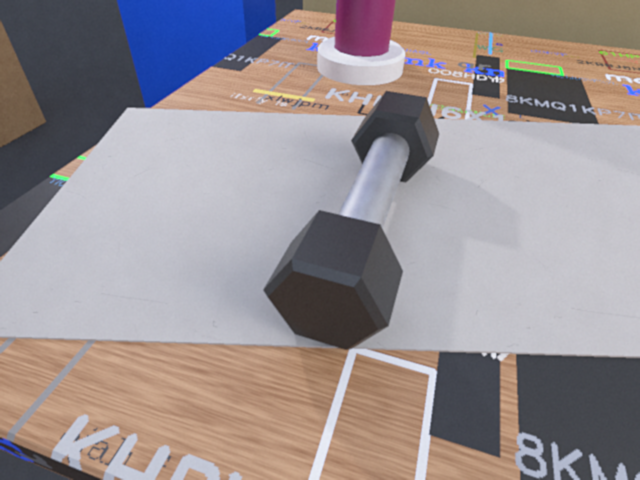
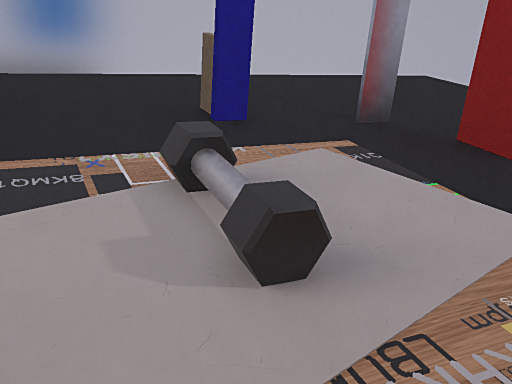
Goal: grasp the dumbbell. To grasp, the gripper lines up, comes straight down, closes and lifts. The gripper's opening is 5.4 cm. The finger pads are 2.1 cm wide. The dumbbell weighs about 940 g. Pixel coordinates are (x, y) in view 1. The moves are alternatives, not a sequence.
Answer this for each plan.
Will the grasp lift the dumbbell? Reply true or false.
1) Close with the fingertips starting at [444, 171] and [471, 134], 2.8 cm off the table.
false
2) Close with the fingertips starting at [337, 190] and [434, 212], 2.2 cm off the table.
true
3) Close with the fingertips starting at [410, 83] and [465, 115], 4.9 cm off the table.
false
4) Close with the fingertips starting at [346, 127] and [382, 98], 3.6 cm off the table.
false
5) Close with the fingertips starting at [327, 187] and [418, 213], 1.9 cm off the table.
true
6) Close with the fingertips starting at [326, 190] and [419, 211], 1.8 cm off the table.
true
